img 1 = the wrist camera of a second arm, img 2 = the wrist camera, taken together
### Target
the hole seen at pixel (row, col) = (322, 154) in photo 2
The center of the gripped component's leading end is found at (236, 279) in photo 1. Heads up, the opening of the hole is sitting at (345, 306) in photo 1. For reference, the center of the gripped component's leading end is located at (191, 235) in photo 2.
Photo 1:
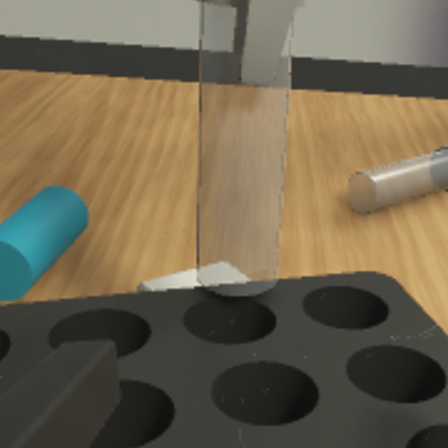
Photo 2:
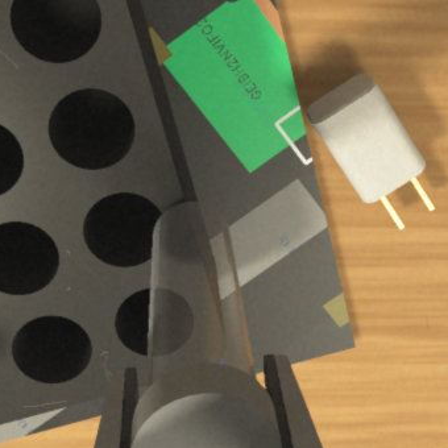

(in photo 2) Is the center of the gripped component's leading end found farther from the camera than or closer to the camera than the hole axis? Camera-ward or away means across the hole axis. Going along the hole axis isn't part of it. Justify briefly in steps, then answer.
Photo 2: tip at (191, 235), hole at (154, 322)
Photo 1: tip at (236, 279), hole at (345, 306)
Let g be the gap along the axis, d the offset away from photo 2's camera, and s the offset to the right in photo 2
s ≈ 11.2 mm
In photo 2 it looks -24.0 mm out along the axis: 0.56 g + 0.83 d - 0.04 s = -24.0
In photo 1 it looks 4.0 mm out along the axis: 0.88 g + 0.09 d + 0.48 s = 4.0
Solving: g = 1.4 mm, d = -29.3 mm
=> closer
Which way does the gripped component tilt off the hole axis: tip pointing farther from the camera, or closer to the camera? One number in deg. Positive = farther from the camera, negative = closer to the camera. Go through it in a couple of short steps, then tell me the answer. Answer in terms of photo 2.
Tip at (191, 235)
50 mm back along its center line: (198, 342)
If it were straight, that would be at (198, 342)
The difference has a component of 0.0 px closer to the camera
At about 3.92 px/mm, that's 0.0 / 3.92 = 0.0 mm
Its back end leans asin(0.0 / 50) = 0° that way
=> 0
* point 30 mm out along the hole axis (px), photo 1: (356, 203)
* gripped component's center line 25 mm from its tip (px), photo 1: (240, 196)
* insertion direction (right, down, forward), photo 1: [-0.08, 0.90, 0.42]
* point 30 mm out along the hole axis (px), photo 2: (152, 391)
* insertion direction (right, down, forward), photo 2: [-0.08, -0.26, 0.96]
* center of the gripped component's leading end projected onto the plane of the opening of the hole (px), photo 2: (191, 233)
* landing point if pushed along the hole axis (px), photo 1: (236, 284)
